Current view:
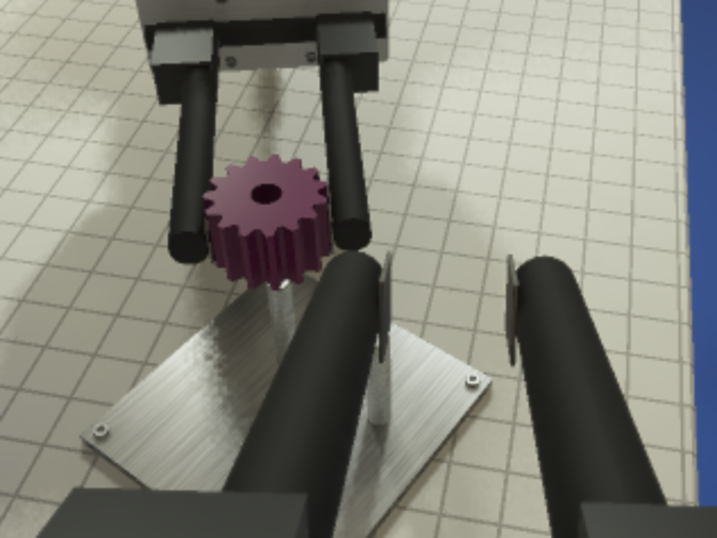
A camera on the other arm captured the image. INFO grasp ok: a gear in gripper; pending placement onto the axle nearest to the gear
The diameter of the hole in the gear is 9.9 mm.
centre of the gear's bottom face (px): (273, 247)
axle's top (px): (278, 281)
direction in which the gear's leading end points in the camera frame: [-0.03, 0.74, 0.67]
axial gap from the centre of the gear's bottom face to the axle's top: 19.5 mm
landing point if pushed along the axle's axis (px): (278, 287)
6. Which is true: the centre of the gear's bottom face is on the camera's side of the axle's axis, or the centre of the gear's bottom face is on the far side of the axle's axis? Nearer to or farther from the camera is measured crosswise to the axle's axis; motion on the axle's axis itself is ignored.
camera's side
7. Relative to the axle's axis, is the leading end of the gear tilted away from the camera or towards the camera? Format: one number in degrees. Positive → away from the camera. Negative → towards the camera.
0
